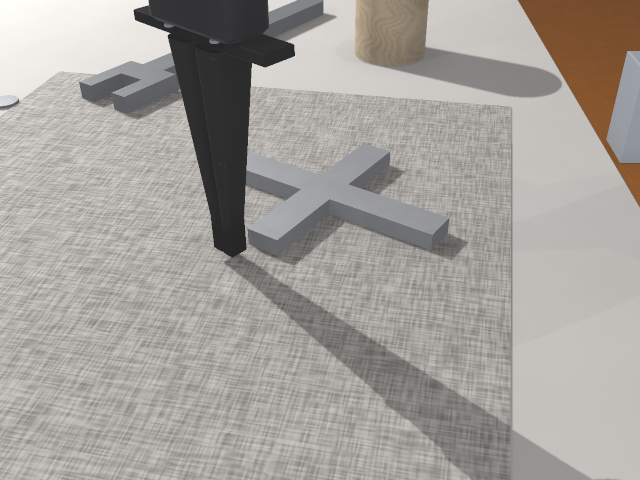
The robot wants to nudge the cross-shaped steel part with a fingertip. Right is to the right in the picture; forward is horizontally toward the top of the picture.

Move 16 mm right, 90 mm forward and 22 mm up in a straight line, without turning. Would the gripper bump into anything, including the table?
Yes.
